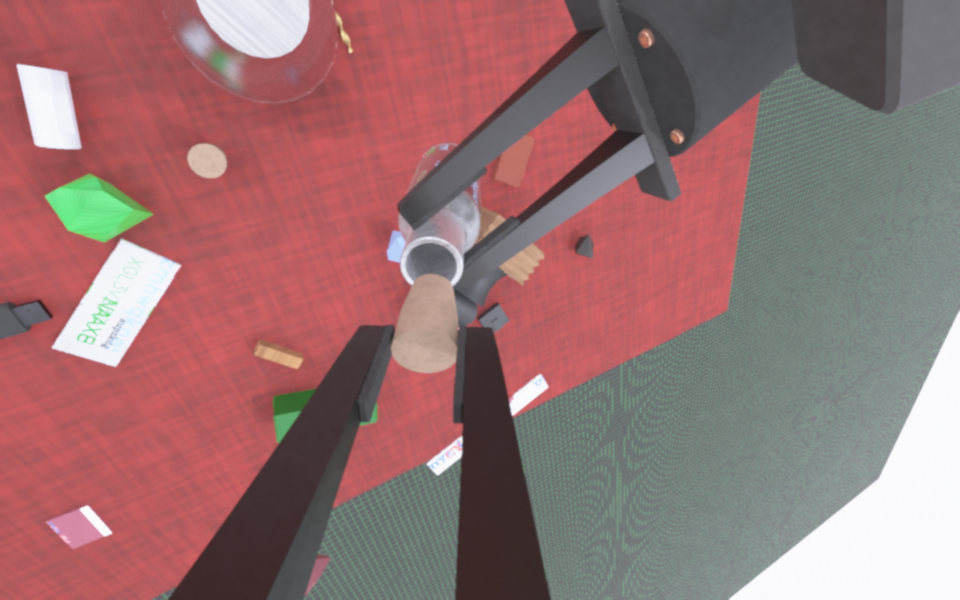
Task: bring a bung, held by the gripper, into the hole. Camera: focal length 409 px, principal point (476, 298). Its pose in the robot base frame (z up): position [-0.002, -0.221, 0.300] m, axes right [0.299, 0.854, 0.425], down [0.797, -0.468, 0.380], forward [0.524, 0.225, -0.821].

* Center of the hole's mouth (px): (431, 266)
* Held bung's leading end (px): (432, 290)
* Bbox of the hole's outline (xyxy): [405, 243, 457, 288]
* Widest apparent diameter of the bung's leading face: 42 px
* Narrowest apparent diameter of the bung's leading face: 30 px
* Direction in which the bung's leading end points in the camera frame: [0.01, -0.68, 0.73]
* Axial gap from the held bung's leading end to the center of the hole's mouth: 11 mm
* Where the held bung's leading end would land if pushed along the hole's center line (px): (435, 272)
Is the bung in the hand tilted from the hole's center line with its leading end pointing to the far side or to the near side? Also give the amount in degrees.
10° to the near side
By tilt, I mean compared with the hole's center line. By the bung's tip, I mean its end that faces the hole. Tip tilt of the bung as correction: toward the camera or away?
As correction, the tip should be tilted 10° away from the camera.
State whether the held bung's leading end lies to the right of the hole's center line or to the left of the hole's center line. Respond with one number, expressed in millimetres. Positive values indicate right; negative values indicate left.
+2
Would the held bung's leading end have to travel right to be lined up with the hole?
No
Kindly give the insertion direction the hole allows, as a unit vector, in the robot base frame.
[0.00, 0.45, -0.89]
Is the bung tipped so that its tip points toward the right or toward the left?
Its tip points toward the left.
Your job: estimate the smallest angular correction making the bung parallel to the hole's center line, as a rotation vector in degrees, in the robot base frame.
[-3, -8, -4]
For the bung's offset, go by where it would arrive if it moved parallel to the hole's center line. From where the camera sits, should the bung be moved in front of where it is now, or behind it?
in front
